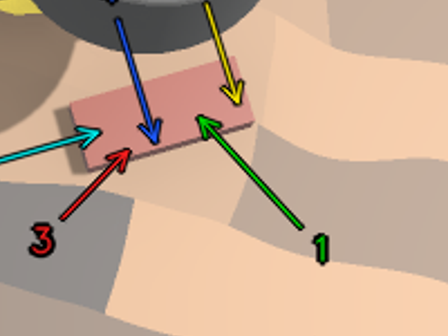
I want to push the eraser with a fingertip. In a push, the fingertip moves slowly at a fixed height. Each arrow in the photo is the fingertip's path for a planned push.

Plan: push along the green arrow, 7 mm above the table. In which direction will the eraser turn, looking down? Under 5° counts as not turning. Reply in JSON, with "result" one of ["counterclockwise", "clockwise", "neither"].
{"result": "counterclockwise"}
